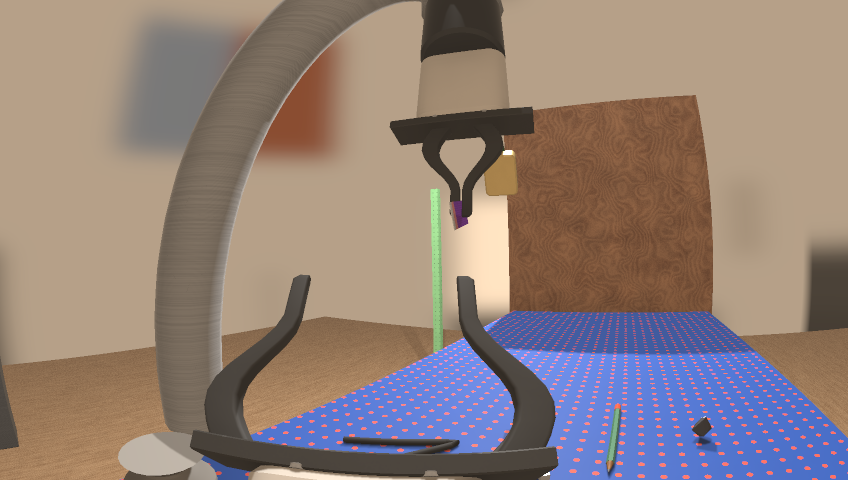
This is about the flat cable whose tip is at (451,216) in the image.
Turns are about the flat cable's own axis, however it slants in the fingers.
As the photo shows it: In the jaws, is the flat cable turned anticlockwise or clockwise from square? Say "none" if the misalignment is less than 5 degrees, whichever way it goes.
Anticlockwise
